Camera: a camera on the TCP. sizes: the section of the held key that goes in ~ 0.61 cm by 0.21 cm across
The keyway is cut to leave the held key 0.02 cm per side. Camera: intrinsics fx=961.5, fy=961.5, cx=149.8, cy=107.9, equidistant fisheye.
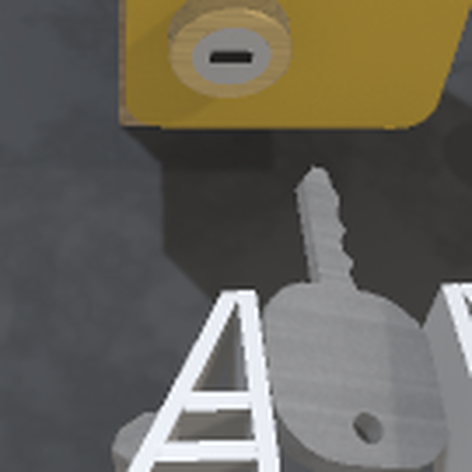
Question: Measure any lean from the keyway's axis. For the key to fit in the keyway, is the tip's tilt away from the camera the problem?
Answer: Yes
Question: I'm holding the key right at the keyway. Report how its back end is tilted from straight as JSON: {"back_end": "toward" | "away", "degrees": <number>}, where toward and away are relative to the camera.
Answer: {"back_end": "toward", "degrees": 2}
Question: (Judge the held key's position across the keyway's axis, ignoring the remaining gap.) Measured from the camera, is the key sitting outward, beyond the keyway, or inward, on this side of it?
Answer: Outward
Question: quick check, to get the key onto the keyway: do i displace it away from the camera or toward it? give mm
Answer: toward the camera, 2.2 mm
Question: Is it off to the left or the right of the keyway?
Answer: right
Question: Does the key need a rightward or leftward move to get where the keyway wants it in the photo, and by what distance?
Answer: Leftward, 9.9 mm
